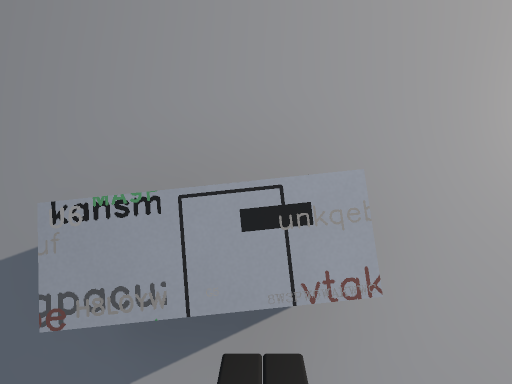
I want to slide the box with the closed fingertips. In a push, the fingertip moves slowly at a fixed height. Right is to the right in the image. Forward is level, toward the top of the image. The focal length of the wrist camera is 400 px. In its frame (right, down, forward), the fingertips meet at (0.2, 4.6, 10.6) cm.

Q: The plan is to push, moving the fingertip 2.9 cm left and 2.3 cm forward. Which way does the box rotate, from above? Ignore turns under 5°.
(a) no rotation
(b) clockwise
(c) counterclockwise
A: b

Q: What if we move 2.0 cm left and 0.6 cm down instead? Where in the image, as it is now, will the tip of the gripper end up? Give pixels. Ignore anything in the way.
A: (190, 359)
